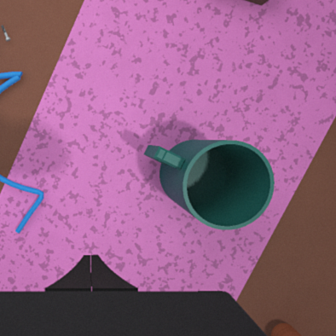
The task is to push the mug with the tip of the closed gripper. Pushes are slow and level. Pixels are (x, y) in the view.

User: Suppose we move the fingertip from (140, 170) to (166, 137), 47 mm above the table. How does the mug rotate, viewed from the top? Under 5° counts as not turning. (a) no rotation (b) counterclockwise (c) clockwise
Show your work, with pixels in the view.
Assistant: In the view, it goes mostly up.
The center of mass is at (200, 175). Projected to the push's height, it's at (205, 177).
The push's line passes left of the center of mass.
Pushing up, left of the center of mass, turns it clockwise.
Answer: c
